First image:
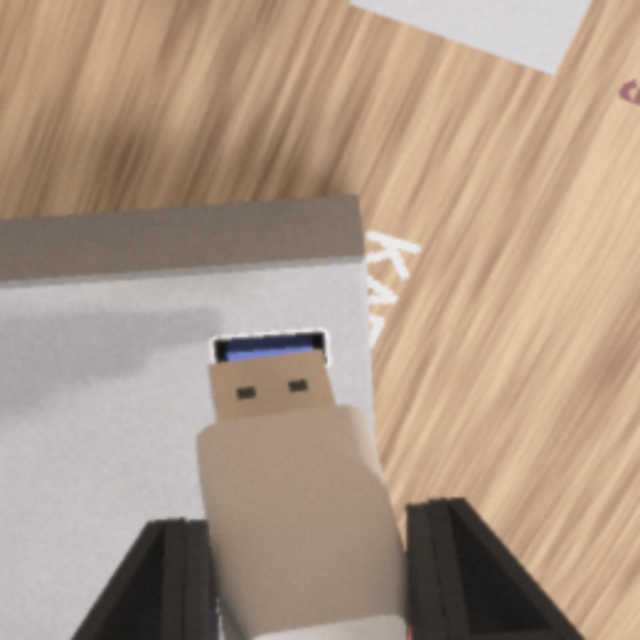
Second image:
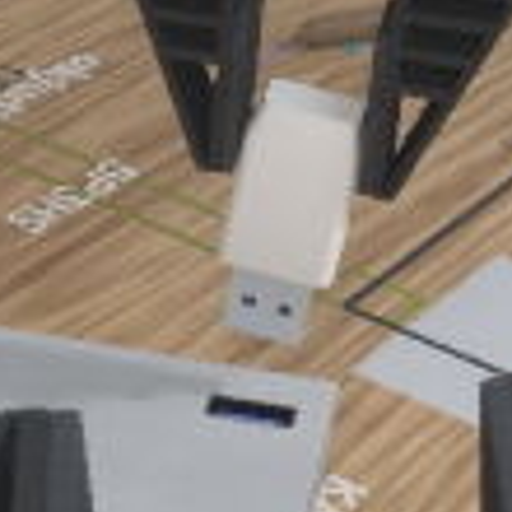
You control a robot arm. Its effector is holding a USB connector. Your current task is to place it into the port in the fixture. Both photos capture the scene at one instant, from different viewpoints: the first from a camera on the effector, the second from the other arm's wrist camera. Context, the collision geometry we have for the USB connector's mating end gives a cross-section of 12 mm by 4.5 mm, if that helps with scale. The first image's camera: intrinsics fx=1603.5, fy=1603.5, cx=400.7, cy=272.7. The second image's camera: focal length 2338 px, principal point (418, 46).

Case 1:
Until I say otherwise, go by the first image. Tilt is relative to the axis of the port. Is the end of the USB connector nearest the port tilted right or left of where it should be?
left
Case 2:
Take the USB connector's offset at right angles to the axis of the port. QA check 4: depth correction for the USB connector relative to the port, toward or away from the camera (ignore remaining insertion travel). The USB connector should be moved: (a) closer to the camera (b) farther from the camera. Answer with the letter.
b
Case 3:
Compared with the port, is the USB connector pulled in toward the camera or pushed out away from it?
Pulled in
